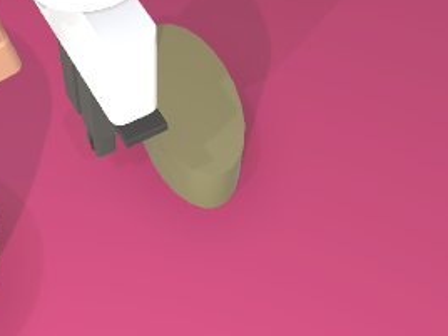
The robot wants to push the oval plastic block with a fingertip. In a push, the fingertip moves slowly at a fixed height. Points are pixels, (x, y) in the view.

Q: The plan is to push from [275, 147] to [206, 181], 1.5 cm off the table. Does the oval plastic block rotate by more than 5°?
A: Yes.
